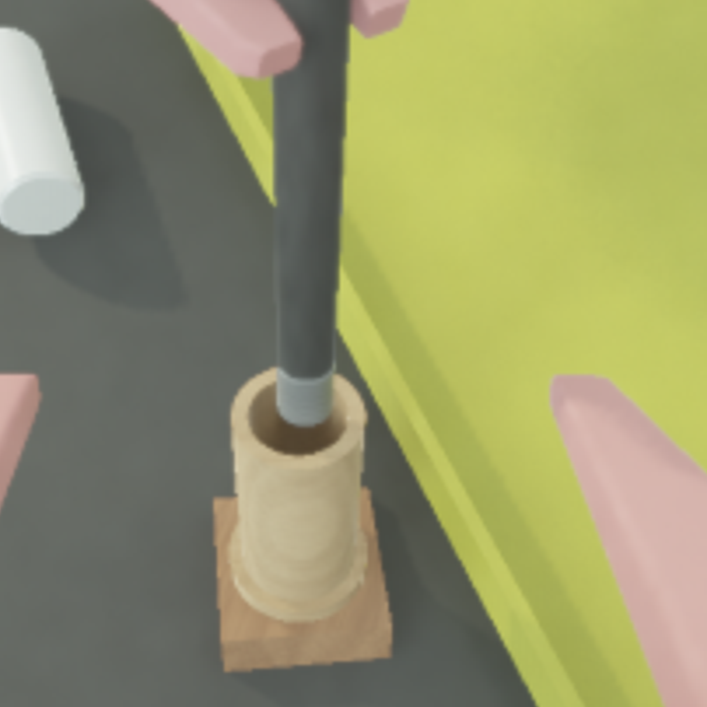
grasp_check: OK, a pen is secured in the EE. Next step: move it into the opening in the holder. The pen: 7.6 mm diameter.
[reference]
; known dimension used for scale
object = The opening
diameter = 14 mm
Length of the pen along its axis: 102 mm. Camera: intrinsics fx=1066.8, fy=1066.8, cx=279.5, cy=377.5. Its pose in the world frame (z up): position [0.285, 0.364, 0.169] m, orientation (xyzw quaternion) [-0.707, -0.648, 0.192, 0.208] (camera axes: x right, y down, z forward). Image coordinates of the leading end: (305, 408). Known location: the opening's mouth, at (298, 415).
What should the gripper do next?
It's lined up and straight, so push it straight in.

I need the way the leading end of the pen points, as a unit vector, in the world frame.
[0.14, -0.01, -0.99]

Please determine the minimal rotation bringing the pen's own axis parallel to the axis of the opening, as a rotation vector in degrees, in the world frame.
[0, 0, 0]

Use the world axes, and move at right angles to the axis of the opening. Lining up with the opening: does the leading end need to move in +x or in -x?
-x

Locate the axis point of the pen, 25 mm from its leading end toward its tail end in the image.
(307, 273)

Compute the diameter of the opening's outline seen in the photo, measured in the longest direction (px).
102

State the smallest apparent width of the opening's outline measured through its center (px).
79

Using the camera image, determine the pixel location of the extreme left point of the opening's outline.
(247, 415)

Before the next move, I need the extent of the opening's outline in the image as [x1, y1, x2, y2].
[247, 376, 349, 456]

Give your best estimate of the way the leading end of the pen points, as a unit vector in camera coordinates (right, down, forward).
[0.01, 0.66, 0.75]

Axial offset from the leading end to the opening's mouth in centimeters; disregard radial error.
0.26 cm

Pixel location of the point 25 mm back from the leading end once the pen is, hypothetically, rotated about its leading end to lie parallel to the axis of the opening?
(306, 274)

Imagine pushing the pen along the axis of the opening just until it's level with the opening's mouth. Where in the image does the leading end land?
(305, 420)
